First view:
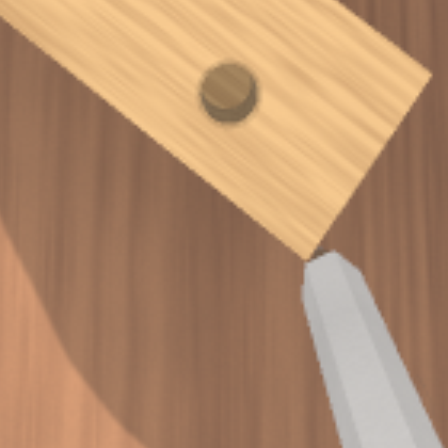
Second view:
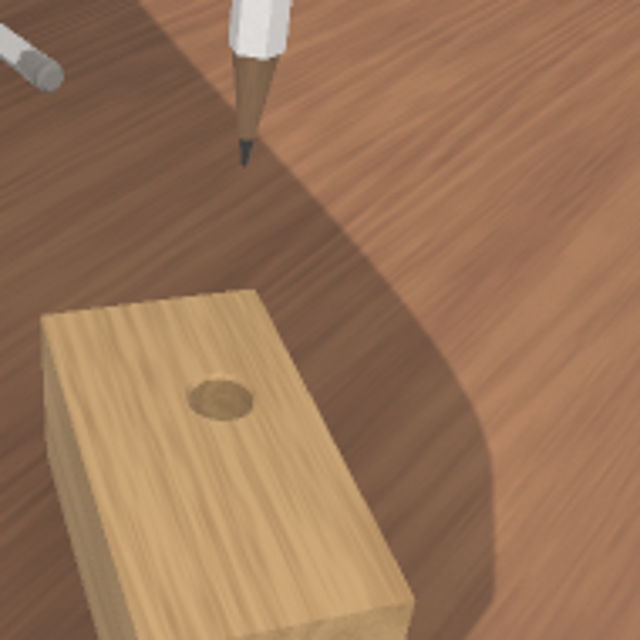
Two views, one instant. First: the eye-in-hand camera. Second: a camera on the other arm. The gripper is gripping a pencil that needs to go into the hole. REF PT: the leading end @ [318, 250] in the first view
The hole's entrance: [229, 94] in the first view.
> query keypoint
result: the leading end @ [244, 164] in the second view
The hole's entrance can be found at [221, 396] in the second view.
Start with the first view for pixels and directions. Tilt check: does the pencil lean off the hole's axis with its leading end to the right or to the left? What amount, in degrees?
1° right
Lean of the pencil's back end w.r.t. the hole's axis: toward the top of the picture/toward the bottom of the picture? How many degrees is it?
0°
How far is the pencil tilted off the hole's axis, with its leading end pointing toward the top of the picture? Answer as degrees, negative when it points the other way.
0
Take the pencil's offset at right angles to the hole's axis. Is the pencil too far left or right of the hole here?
right
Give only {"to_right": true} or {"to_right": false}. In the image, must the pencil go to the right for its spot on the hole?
{"to_right": false}
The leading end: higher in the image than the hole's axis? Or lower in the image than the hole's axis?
lower
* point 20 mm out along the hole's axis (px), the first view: [233, 108]
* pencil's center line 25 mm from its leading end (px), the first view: [335, 295]
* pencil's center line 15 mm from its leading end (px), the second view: [253, 74]
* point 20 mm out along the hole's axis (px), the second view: [230, 286]
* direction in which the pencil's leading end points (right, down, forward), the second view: [-0.12, 0.71, 0.69]
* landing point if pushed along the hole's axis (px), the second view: [231, 309]
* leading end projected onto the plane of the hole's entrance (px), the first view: [302, 213]
